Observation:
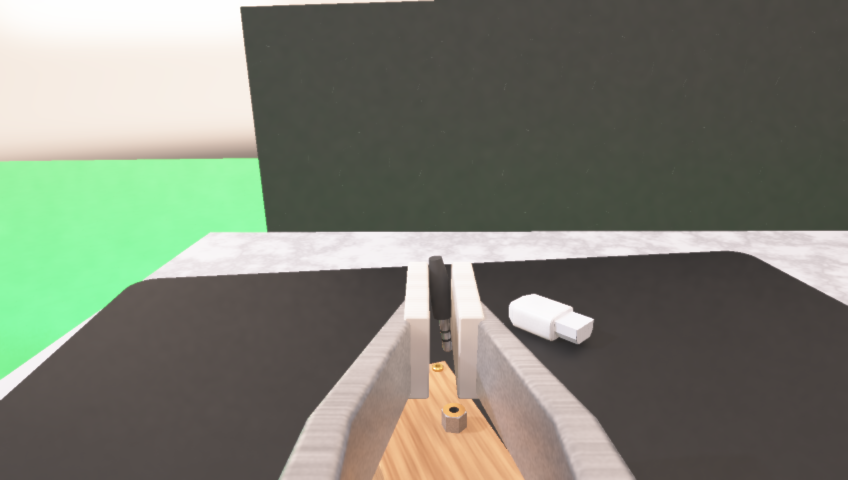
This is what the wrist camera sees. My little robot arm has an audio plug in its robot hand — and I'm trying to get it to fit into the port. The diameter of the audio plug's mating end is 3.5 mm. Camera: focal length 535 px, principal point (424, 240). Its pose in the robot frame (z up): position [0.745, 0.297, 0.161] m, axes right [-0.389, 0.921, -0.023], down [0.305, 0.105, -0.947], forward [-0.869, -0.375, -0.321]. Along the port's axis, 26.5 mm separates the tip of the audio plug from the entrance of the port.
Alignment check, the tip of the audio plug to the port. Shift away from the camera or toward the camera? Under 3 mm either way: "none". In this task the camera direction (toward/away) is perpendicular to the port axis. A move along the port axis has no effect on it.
none
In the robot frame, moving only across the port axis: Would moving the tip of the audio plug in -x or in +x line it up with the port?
-x
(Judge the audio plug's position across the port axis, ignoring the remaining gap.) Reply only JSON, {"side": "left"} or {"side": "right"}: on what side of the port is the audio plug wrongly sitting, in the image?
{"side": "left"}
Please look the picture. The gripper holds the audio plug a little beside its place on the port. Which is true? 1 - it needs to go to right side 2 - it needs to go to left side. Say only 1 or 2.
1
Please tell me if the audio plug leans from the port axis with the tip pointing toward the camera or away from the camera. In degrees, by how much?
away, 1°
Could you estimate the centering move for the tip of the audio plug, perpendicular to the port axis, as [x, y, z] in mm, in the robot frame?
[-1.6, 1.7, 0.0]
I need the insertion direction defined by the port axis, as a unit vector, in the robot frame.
[0.00, 0.00, -1.00]
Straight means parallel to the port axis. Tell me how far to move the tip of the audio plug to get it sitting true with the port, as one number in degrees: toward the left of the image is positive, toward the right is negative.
6°
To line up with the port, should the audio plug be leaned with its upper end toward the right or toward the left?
Its upper end should be leaned toward the right.
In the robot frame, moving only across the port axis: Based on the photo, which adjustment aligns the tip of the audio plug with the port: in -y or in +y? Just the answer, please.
+y
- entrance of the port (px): (454, 409)
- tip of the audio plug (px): (447, 349)
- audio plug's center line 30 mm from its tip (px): (437, 274)
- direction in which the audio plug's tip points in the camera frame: [0.13, 0.94, 0.33]
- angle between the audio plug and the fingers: 89°
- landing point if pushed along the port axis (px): (448, 411)
